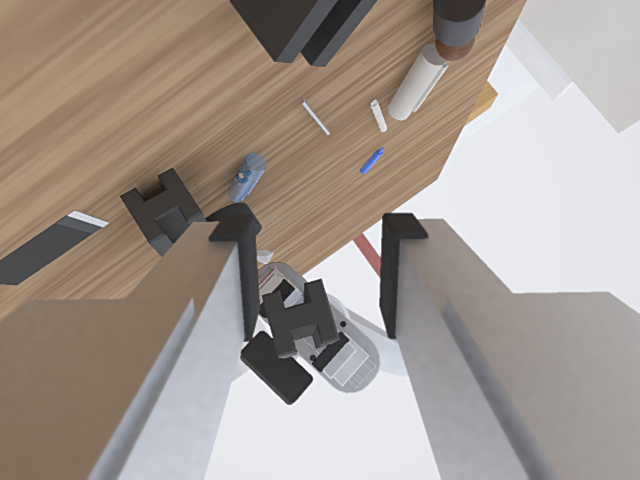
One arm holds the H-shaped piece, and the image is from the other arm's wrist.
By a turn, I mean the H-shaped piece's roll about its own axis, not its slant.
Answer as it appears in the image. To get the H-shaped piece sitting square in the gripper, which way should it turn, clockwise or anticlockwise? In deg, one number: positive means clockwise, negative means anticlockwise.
-31
